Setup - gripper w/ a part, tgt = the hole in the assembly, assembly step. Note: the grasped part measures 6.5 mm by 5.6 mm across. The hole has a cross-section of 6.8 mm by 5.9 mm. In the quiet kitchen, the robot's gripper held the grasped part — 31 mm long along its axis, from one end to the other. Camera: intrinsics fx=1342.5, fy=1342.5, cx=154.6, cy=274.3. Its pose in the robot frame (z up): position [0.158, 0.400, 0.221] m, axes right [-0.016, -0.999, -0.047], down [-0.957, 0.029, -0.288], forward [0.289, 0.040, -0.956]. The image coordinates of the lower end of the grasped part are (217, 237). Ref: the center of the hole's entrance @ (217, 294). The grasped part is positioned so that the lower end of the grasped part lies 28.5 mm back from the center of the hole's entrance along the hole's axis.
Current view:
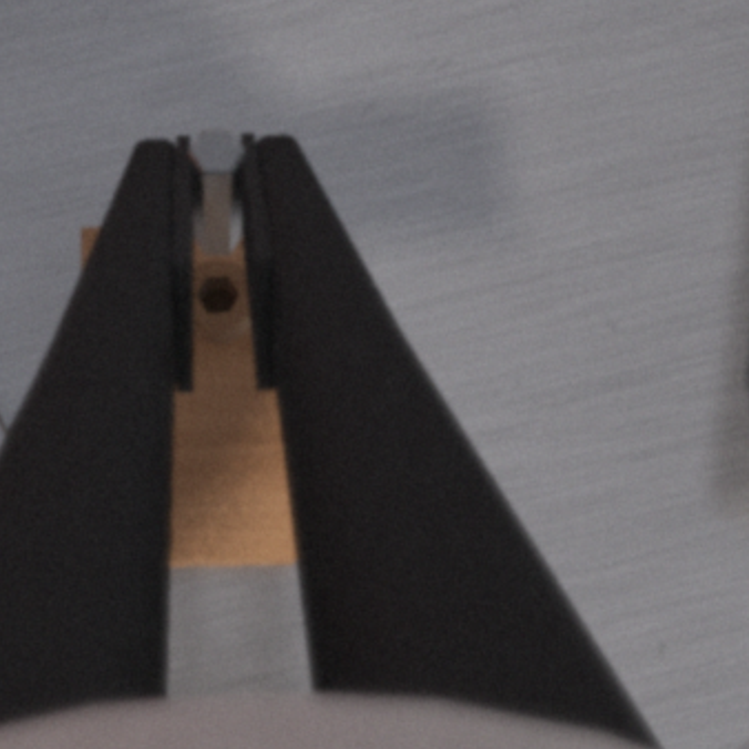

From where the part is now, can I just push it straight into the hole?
Yes. It's lined up and straight, so push it straight in.
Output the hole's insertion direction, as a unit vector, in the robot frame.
[0.00, 0.00, -1.00]
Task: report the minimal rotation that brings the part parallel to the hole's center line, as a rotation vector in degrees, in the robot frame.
[0, 0, 0]
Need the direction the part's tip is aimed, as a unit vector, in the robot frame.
[0.00, 0.00, -1.00]
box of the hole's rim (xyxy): [197, 276, 238, 313]
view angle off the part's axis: 19°
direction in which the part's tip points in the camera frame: [0.05, 0.29, 0.96]
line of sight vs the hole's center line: 16°
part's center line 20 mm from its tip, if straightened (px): (216, 185)
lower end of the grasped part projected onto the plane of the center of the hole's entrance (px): (217, 294)
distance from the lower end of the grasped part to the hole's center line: 0.0 mm
